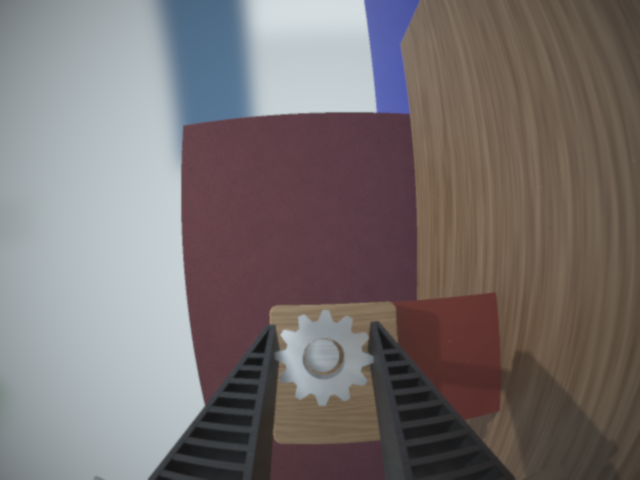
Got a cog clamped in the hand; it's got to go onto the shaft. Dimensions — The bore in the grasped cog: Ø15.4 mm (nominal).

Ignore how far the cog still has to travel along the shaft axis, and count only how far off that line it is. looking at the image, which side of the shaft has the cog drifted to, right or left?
right
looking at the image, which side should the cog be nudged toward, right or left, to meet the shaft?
left
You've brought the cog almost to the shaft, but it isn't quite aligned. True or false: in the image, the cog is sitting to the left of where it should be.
False
